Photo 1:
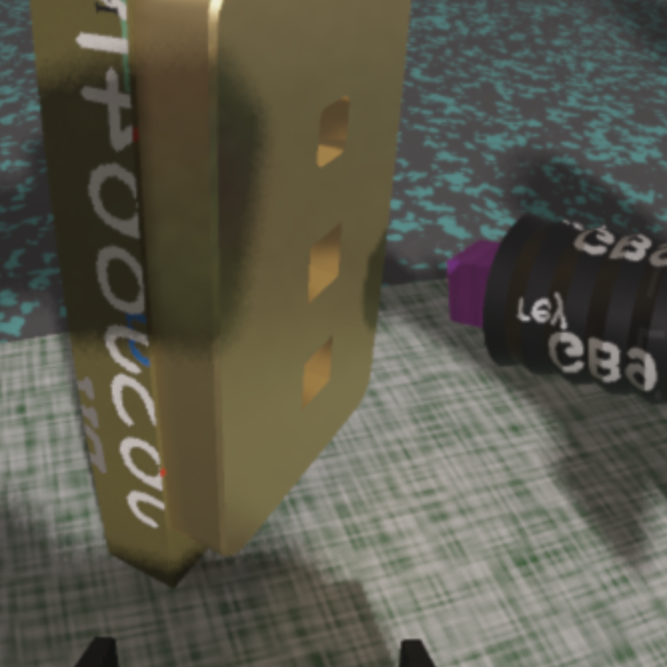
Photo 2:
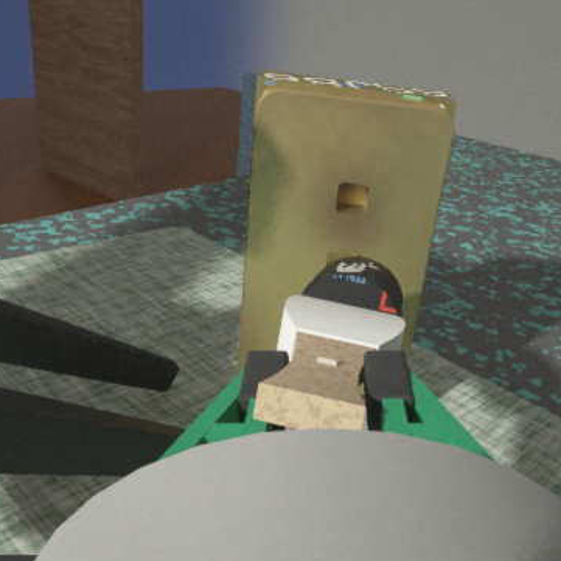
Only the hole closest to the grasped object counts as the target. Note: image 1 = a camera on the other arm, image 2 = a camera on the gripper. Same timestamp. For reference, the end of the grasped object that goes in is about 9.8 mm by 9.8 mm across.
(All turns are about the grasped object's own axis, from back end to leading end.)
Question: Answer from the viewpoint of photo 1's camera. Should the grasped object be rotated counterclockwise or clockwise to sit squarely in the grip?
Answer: counterclockwise
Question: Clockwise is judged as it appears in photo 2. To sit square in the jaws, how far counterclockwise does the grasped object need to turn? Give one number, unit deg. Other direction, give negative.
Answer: 11
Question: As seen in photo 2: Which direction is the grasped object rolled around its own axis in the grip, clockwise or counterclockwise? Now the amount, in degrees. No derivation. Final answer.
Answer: clockwise, 11°
